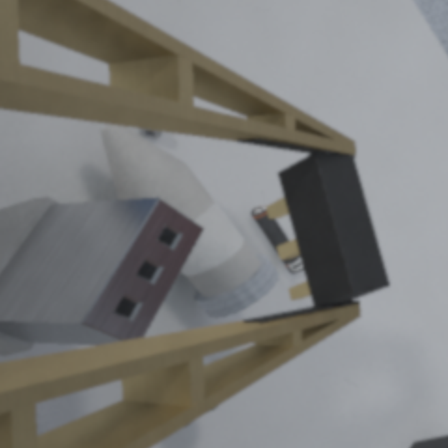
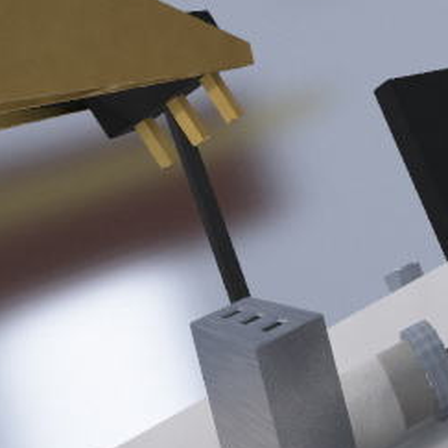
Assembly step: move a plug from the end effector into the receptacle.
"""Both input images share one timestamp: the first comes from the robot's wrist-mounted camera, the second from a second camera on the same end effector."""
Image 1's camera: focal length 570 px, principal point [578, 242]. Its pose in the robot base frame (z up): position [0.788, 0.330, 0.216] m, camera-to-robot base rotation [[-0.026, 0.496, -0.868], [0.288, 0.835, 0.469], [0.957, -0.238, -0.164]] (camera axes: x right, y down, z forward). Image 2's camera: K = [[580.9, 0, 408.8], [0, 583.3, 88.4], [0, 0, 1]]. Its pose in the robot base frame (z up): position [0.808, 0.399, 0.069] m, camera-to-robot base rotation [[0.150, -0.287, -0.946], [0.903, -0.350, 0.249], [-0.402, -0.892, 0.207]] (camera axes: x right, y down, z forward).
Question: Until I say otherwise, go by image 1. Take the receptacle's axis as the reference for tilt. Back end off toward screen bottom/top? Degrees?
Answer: Toward screen top, 16.2°
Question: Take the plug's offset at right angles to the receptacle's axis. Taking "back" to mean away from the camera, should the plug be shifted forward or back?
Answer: forward
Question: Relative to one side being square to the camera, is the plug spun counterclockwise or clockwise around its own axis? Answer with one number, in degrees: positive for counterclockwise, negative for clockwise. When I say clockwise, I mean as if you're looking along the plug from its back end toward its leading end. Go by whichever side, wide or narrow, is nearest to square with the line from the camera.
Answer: -17.4
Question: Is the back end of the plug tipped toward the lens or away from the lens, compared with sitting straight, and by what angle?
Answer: Toward the lens, 8.5°
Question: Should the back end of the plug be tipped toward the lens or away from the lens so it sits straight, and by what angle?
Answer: Away from the lens, 8.5°
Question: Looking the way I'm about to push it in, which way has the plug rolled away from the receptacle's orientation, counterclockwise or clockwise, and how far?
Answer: Counterclockwise, 33.3°.
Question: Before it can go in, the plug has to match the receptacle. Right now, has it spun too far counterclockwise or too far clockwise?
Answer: counterclockwise
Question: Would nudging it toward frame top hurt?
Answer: Yes
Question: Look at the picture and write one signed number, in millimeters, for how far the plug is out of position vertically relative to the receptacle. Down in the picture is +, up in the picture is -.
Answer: -5 mm
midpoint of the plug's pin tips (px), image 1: [284, 252]
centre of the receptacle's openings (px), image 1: [149, 270]
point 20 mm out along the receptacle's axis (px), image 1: [200, 270]
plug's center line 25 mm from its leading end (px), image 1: [345, 224]
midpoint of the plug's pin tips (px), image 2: [202, 141]
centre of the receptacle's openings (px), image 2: [251, 318]
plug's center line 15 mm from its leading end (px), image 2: [171, 93]
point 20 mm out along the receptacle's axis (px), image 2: [231, 240]
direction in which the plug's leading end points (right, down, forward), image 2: [0.54, 0.84, 0.03]
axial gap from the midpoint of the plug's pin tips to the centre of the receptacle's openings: 46 mm
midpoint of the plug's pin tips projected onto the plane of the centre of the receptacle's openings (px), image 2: [246, 312]
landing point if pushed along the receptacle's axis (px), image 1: [164, 255]
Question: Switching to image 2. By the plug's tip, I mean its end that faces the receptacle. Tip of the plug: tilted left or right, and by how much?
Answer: Right by 17.8°
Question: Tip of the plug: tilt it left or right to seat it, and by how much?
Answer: Left by 17.8°
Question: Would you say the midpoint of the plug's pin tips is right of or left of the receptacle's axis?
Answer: left
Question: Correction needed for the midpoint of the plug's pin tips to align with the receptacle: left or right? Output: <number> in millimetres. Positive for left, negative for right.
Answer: -1
